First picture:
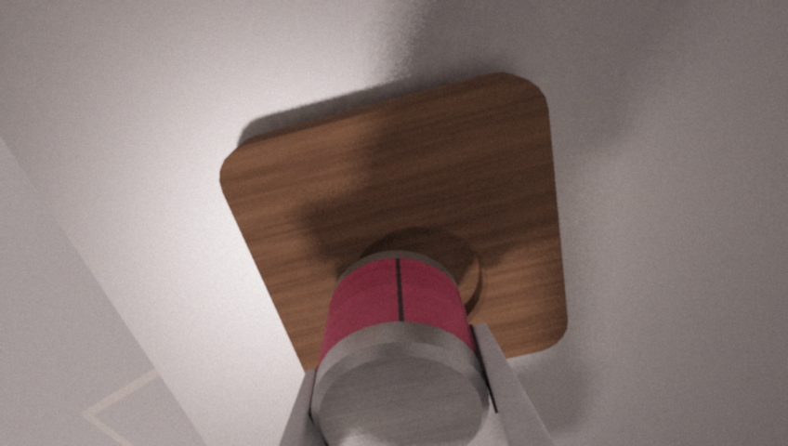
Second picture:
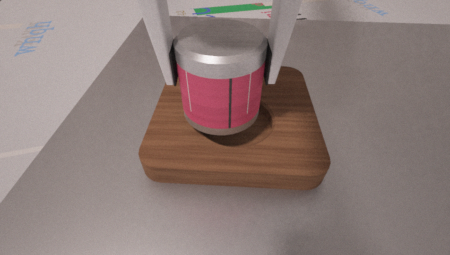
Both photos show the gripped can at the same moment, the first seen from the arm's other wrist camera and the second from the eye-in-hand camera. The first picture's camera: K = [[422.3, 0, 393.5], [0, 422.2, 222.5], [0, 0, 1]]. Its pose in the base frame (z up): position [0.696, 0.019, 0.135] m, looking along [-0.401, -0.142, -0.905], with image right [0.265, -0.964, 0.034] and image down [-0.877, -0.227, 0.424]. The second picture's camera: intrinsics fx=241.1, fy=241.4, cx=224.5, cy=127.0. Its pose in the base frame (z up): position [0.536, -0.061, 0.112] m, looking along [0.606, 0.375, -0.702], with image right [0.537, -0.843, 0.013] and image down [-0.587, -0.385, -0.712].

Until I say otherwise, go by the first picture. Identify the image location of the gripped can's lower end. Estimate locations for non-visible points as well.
[395, 303]

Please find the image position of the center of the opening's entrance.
[418, 289]

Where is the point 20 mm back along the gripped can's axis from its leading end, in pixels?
[397, 348]

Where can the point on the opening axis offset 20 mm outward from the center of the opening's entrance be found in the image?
[425, 329]

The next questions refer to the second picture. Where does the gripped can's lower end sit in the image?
[221, 111]

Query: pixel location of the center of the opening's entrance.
[235, 117]

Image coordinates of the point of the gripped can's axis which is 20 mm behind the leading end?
[220, 80]

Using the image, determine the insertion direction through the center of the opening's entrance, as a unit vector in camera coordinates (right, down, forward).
[-0.01, 0.71, 0.70]

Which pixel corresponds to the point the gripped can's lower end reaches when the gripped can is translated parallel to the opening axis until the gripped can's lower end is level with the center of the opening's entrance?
[221, 117]

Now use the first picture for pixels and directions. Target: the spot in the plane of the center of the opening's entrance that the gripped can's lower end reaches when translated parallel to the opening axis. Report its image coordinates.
[395, 295]

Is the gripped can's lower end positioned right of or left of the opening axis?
left

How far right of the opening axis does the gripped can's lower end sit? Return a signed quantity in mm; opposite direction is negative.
-8

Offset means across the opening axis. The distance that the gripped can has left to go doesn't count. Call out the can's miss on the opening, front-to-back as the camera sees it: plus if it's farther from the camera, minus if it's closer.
+1 mm
